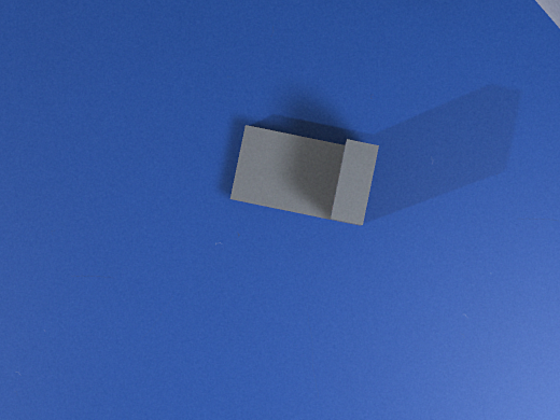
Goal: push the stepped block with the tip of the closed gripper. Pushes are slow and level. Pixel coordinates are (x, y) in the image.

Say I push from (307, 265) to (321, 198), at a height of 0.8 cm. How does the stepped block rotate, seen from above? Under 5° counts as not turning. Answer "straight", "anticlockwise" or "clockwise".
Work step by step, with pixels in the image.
In the image, it goes mostly up.
The center of mass is at (325, 179).
The push's line passes through the center of mass.
Pushing up, through the center of mass, slides it with almost no turn.
Answer: straight
